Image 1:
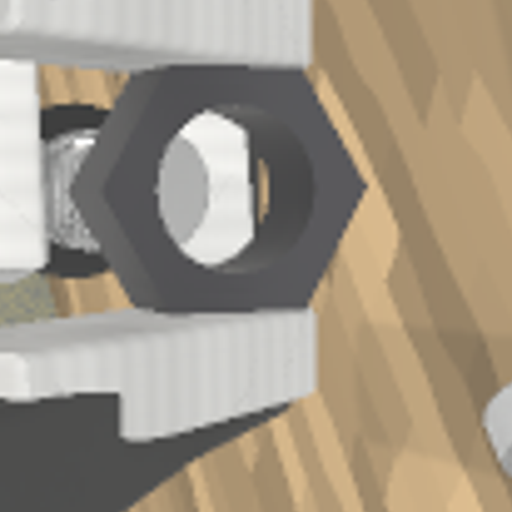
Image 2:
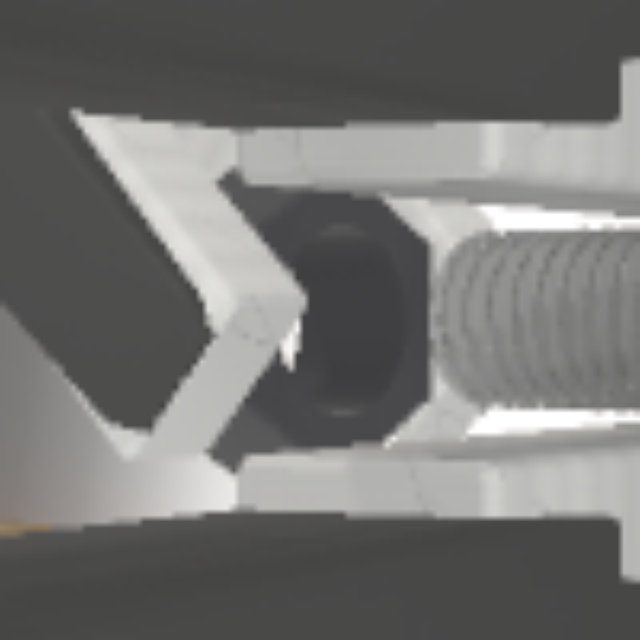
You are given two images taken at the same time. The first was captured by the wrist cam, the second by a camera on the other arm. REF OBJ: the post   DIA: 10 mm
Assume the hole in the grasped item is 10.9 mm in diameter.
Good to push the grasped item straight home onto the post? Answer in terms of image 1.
Yes. It's lined up and straight, so push it straight on.
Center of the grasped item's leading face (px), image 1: [194, 189]
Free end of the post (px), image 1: [150, 189]
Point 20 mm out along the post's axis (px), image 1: [243, 188]
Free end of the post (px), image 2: [481, 319]
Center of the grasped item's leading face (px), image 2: [344, 321]
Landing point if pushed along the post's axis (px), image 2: [481, 321]
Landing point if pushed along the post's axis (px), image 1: [151, 189]
